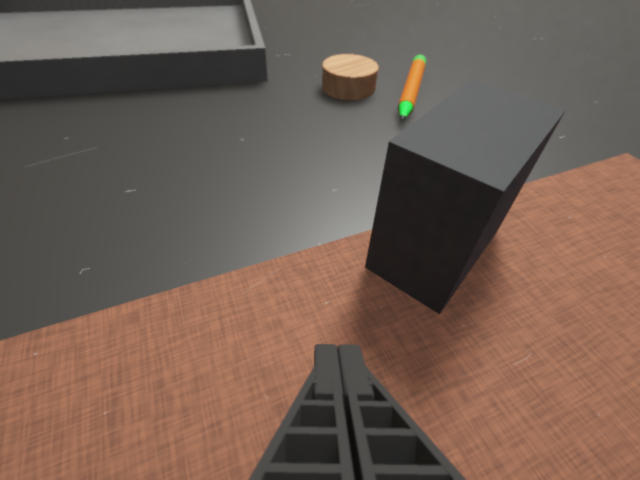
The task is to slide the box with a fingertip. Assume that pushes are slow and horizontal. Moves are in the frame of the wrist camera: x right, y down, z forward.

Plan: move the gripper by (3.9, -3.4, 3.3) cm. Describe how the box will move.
It slides along with almost no turn.

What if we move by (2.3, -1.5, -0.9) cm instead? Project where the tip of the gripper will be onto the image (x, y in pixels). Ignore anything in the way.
(398, 323)
